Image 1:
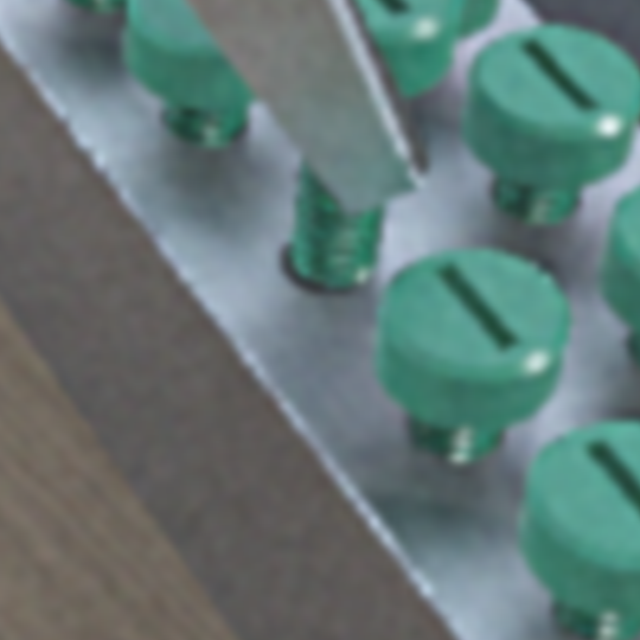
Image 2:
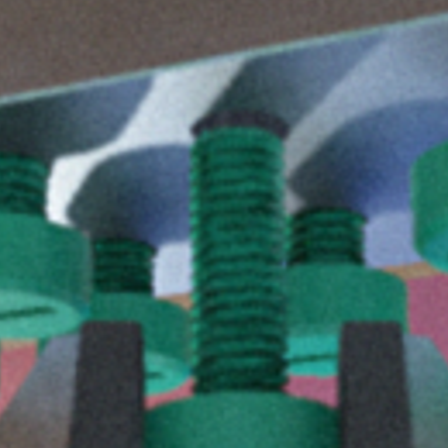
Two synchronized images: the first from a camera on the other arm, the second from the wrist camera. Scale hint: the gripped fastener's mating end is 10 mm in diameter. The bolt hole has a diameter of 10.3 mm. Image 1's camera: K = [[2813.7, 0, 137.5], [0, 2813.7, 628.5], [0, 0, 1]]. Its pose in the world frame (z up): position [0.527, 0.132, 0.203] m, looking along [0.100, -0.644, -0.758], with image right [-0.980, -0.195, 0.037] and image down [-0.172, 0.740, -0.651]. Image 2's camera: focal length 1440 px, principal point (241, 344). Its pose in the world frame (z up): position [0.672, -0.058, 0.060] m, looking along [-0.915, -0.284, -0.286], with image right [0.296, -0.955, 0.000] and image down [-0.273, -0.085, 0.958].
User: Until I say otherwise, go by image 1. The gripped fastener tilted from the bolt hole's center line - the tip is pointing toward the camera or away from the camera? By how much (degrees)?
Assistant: 1° toward
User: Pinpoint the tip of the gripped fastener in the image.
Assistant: (335, 256)
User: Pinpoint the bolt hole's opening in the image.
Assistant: (324, 263)
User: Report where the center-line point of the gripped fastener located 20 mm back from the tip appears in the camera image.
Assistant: (352, 108)
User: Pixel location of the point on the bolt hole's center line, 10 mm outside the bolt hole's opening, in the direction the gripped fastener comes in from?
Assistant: (333, 192)
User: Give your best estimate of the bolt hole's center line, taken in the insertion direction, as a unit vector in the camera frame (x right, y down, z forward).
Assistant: [-0.04, 0.65, 0.76]
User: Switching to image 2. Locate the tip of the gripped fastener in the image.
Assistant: (237, 146)
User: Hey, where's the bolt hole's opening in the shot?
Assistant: (240, 131)
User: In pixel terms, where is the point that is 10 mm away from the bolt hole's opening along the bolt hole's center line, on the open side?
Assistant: (240, 223)
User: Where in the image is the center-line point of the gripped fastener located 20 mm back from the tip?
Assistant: (239, 334)
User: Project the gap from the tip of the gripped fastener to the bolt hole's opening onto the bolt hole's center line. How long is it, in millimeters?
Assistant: 1.2 mm
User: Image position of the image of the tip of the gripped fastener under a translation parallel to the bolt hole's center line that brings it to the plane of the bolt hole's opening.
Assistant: (237, 135)
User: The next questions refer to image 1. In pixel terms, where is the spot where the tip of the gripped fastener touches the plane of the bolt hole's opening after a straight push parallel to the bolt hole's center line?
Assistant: (334, 264)
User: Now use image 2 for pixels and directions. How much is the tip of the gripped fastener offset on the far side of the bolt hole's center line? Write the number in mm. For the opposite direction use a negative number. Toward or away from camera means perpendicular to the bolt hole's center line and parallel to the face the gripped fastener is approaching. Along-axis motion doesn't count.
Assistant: 1.0
